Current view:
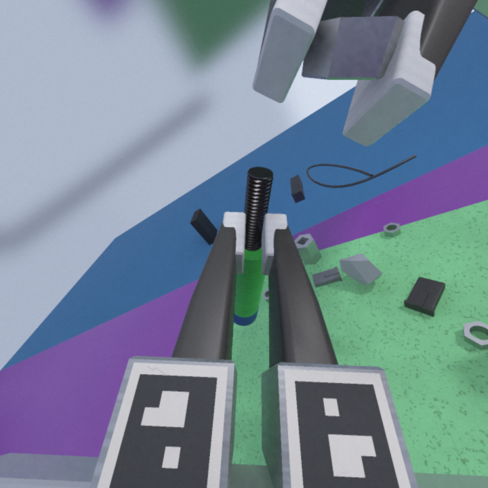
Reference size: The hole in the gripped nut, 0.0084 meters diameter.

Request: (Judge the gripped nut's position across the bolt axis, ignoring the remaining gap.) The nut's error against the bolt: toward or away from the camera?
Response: Toward
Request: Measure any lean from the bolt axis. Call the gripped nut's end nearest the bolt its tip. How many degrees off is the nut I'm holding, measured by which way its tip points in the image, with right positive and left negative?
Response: 4°
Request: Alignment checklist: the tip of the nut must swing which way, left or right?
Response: left
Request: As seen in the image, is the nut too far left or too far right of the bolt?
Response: Too far right
